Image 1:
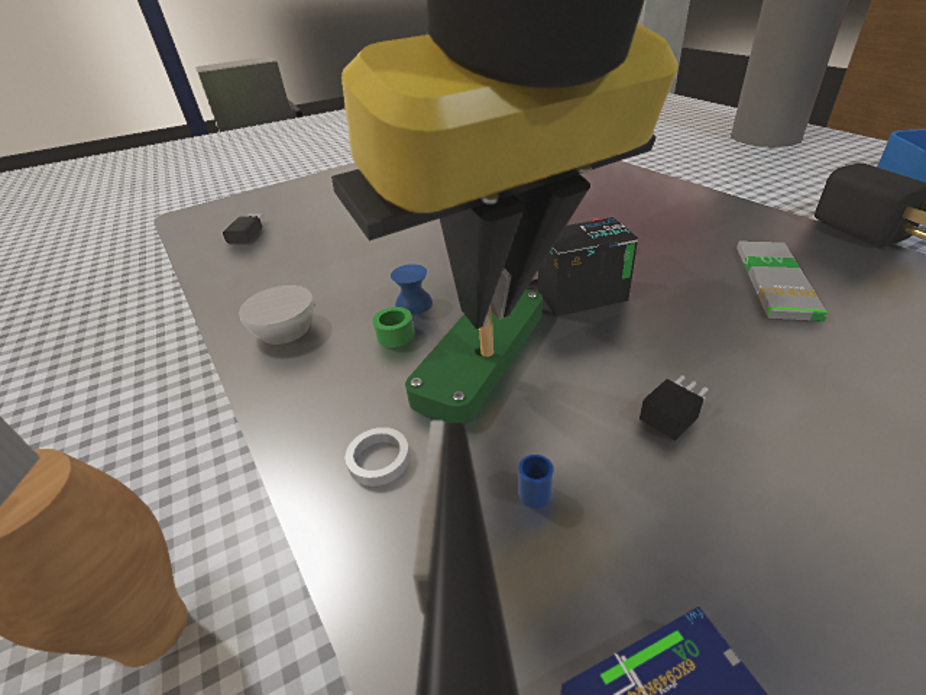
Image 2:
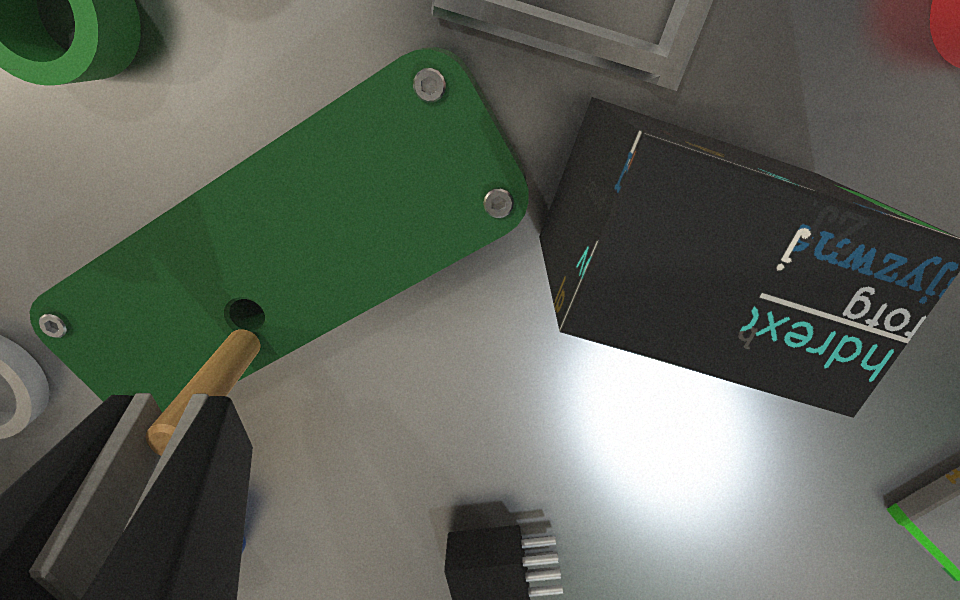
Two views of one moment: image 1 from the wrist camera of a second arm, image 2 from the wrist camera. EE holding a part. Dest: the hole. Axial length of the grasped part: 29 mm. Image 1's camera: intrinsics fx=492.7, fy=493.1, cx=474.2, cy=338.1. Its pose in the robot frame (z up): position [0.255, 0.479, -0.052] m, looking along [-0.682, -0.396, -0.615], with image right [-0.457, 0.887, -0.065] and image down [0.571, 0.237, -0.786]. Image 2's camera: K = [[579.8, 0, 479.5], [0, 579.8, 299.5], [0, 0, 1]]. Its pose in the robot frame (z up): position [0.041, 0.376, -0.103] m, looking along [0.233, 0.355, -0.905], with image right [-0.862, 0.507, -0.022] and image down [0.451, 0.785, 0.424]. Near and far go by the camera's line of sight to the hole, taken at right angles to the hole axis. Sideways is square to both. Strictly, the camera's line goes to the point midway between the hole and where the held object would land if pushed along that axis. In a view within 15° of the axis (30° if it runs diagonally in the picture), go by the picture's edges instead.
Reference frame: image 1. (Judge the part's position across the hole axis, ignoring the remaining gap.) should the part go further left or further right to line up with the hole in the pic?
further left
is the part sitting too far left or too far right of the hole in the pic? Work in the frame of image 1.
too far right
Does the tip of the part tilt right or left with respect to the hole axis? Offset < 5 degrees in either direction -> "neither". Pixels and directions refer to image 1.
neither
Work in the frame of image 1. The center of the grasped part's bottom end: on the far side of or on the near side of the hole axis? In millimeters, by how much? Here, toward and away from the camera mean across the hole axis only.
3.9 mm to the near side
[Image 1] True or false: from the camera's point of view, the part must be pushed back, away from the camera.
True
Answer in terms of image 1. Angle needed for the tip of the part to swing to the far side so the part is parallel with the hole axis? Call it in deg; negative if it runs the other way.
0
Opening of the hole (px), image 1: (482, 350)
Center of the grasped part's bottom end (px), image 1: (487, 353)
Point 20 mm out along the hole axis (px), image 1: (480, 314)
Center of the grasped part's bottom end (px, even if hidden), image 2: (245, 341)
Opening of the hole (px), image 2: (245, 316)
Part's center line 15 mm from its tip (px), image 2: (209, 388)
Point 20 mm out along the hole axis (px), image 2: (193, 377)
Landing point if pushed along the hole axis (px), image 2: (248, 338)
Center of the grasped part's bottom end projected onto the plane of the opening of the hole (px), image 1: (487, 355)
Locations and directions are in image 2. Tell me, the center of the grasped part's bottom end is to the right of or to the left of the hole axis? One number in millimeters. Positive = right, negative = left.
+2.8
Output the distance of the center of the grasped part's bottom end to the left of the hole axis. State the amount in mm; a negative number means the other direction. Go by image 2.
-2.8
